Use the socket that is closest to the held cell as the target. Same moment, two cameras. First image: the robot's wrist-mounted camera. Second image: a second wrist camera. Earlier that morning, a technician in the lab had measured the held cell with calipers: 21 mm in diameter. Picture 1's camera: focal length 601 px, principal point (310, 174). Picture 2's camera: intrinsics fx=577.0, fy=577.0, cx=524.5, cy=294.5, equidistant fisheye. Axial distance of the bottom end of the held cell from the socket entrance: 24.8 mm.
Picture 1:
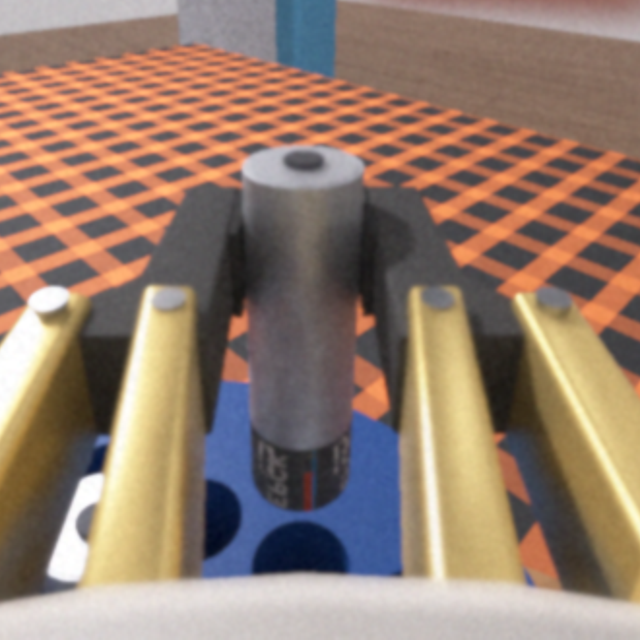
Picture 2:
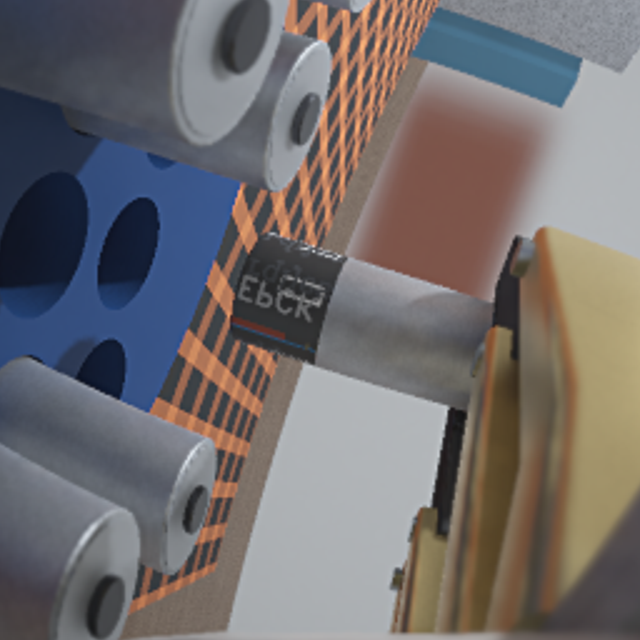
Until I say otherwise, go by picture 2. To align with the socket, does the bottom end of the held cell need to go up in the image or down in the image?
down
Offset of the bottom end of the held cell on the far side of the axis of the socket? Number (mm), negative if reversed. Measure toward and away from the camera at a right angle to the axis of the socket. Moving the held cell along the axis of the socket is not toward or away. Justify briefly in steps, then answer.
Picture 2: leading end at (250, 285), socket at (129, 254)
Picture 1: leading end at (300, 470), socket at (300, 566)
Let g be the gap along the axis, d the offset away from picture 2's camera, and s the offset downward in picture 2
s ≈ -2.3 mm
In picture 2 it looks 23.5 mm out along the axis: 0.88 g + 0.48 d + 0.01 s = 23.5
In picture 1 it looks 0.0 mm across the axis (right is positive): 0.52 d + 0.85 s = 0.0
Solving: g = 24.7 mm, d = 3.8 mm
Final answer: 3.8
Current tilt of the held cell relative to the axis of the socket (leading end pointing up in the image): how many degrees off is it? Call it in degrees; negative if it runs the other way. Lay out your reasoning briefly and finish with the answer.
Leading end at (250, 285)
30 mm back along its center line: (401, 333)
If it were straight, that would be at (401, 336)
The difference has a component of 2.6 px up in the image
At about 5.43 px/mm, that's 2.6 / 5.43 = 0.5 mm
Its back end leans asin(0.5 / 30) = 1° that way, so its leading end points down in the image
Final answer: -1
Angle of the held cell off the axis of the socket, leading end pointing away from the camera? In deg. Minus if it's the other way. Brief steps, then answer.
If it were straight, the held cell would be seen about 74° from end-on
It's seen about 76° from end-on
Its back end leans 76 - 74 = 2° away from the camera, so its leading end points towards the camera
Final answer: -2
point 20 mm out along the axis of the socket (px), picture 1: (300, 504)
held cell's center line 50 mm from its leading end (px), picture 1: (302, 265)
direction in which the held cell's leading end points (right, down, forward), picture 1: [-0.01, 0.93, 0.36]
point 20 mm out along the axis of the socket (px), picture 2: (218, 287)
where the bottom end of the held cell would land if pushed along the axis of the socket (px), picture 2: (141, 245)
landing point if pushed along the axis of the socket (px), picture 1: (300, 547)
